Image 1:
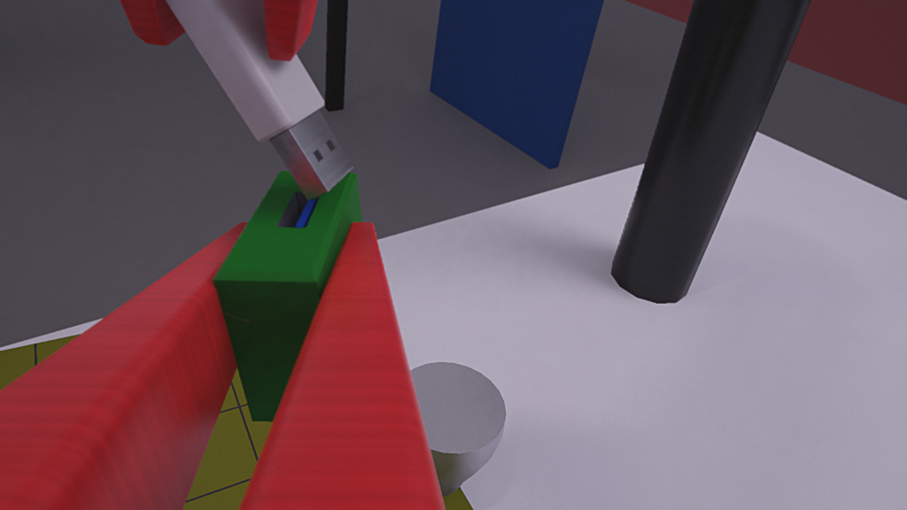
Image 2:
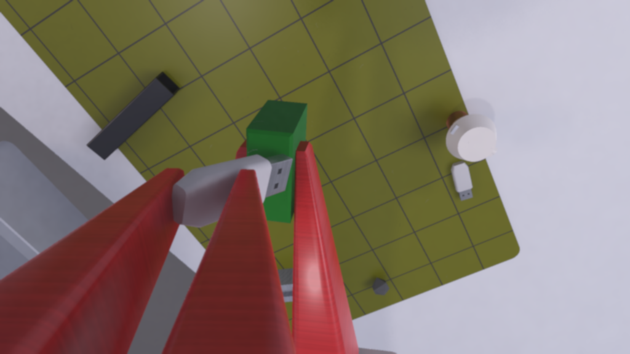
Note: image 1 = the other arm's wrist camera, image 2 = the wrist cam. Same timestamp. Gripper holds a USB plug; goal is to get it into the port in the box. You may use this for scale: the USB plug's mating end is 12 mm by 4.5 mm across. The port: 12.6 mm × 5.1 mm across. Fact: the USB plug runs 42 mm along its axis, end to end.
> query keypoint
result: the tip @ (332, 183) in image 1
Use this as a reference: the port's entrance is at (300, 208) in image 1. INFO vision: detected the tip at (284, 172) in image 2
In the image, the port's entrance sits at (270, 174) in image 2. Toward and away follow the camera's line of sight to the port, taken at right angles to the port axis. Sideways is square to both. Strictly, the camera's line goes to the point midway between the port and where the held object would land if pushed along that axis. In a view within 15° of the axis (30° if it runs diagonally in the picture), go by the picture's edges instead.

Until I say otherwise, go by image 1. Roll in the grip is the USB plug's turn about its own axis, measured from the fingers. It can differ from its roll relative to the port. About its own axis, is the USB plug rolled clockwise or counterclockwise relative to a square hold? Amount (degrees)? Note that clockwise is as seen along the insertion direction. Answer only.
clockwise, 16 degrees

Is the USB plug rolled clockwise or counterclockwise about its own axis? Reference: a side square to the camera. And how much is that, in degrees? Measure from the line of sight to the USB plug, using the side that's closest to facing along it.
clockwise, 32 degrees

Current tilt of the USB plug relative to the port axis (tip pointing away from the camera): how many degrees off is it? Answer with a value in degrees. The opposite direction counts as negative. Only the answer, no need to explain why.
-19

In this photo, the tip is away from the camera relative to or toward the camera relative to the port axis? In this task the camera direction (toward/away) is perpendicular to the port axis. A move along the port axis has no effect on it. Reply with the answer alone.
away

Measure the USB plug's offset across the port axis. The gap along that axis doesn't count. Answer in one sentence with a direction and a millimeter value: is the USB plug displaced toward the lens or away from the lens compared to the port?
It is displaced 1.7 mm away from the lens.

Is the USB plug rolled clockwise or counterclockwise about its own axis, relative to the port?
clockwise

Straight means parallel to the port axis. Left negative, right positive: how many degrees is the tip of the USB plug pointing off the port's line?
24°

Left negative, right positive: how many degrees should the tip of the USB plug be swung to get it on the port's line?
-24°
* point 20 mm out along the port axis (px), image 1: (281, 98)
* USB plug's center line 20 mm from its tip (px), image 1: (267, 80)
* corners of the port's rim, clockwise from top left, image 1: (295, 191), (322, 192), (306, 228), (275, 227)
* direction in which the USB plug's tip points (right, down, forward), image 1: [0.47, 0.82, 0.33]
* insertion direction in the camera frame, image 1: [0.00, 0.83, 0.56]
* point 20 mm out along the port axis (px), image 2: (255, 205)
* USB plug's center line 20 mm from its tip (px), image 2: (240, 185)
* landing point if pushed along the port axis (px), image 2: (285, 167)
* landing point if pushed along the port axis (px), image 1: (334, 200)
